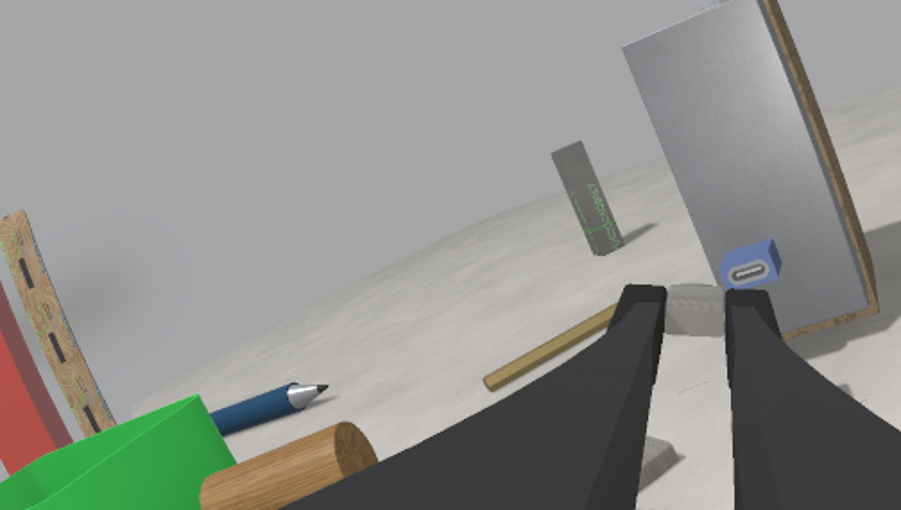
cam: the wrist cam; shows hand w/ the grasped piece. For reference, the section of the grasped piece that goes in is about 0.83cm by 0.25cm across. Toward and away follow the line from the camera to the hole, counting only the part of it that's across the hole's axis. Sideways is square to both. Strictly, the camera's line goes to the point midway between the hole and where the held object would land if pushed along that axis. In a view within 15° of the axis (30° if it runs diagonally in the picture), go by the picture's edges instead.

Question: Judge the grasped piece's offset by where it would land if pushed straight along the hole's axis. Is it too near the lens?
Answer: No
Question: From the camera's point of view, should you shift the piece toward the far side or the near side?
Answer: The near side
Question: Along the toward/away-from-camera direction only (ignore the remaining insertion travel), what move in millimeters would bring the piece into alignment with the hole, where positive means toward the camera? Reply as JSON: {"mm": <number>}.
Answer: {"mm": 4.6}
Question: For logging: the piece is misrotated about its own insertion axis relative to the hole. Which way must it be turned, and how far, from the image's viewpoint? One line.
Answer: counterclockwise 23.6 degrees
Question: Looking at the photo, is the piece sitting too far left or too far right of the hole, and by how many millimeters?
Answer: Too far left, 9.5 mm
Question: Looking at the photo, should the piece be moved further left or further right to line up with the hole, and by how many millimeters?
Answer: Further right, 9.5 mm
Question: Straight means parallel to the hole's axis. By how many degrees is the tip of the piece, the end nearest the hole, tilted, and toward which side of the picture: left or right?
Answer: 7.9° to the left
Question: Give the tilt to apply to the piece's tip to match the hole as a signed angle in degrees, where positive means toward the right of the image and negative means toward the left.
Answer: +7.9°
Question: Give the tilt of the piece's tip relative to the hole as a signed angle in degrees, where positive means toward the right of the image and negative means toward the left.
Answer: -7.9°
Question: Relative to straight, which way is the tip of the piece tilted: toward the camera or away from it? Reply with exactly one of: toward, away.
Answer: away
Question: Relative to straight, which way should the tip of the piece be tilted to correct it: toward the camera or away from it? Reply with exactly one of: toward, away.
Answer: toward
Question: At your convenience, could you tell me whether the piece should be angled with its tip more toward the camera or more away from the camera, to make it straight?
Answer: Toward
